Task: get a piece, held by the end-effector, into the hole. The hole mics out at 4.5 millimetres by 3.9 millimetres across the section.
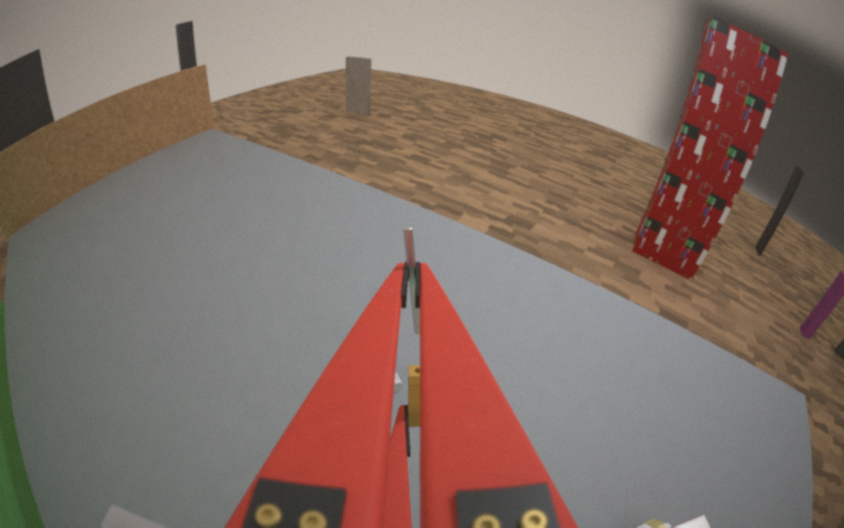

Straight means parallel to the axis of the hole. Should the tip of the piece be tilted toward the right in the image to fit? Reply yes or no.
no

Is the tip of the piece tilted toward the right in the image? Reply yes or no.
yes

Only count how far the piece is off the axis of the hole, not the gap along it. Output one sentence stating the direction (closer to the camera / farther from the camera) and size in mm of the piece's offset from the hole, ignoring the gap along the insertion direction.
The piece is 2.2 mm closer to the camera.

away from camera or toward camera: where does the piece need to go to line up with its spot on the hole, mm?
away from camera, 2.2 mm

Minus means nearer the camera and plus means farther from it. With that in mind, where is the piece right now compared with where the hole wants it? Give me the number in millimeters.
-2.2 mm
